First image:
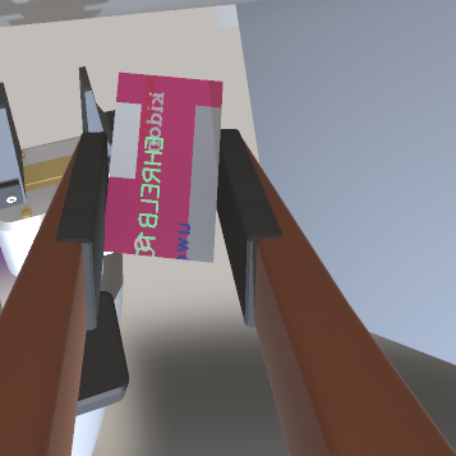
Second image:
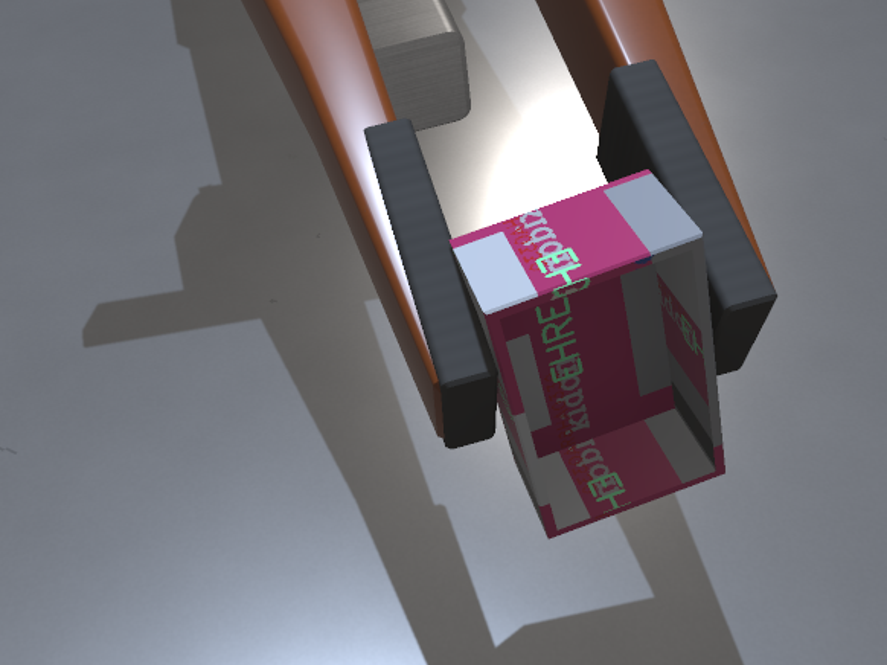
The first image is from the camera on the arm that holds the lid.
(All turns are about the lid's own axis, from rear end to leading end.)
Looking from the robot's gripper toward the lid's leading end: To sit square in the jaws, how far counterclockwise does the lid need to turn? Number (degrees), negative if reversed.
6
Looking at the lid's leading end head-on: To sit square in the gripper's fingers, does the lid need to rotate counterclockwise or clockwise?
clockwise
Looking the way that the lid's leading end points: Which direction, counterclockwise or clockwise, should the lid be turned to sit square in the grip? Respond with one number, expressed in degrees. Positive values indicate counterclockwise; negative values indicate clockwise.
6
